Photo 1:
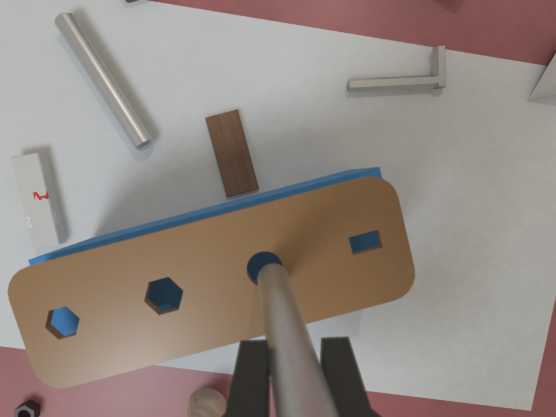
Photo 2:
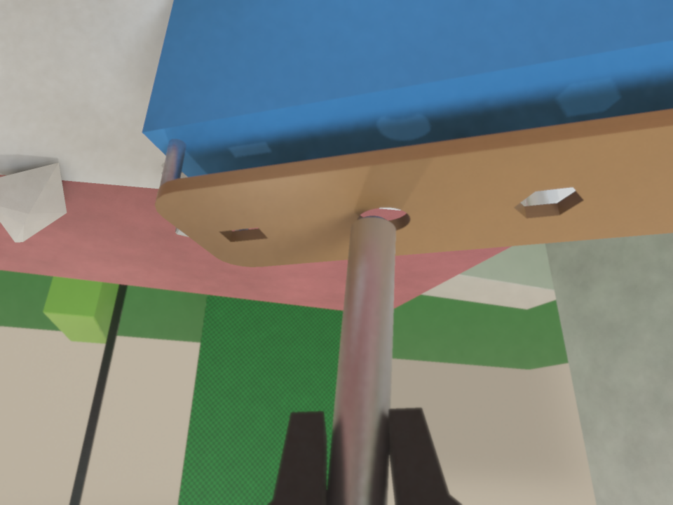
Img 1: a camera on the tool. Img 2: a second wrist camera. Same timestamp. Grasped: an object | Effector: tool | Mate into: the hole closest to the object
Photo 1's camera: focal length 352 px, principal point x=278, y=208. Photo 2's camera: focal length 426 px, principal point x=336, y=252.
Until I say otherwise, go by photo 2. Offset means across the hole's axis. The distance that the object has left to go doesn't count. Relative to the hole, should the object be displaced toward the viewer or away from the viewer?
Away from the viewer
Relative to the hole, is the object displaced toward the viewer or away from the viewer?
Toward the viewer
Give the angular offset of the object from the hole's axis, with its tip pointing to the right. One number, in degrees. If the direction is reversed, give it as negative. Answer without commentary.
4
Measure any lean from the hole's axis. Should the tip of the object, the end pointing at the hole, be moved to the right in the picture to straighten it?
No
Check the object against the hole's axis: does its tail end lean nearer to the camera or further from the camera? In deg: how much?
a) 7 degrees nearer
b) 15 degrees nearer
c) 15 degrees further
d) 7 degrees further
a
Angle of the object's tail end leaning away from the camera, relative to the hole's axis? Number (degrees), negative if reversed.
-7
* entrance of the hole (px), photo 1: x=264, y=269
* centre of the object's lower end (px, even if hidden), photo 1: x=272, y=276
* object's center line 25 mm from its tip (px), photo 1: x=279, y=303
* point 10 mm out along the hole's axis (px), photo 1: x=264, y=275
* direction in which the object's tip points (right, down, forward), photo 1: [-0.11, -0.20, 0.97]
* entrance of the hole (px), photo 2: x=383, y=220
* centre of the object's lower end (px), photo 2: x=373, y=224
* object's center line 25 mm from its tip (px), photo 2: x=368, y=304
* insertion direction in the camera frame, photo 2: [0.01, -0.92, 0.39]
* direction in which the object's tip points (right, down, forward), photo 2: [0.09, -0.87, 0.49]
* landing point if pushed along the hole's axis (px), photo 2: x=373, y=216
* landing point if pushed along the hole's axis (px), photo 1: x=272, y=274
